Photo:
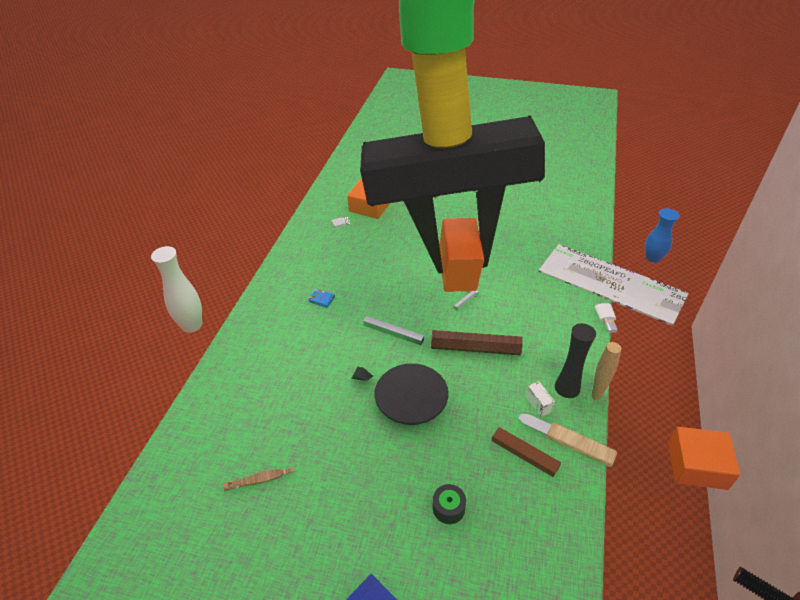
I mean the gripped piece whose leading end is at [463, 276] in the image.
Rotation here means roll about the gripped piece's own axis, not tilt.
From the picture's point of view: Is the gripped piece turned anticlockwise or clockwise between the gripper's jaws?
Clockwise
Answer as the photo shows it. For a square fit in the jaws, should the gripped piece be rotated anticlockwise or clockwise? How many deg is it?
Anticlockwise, 10.2°
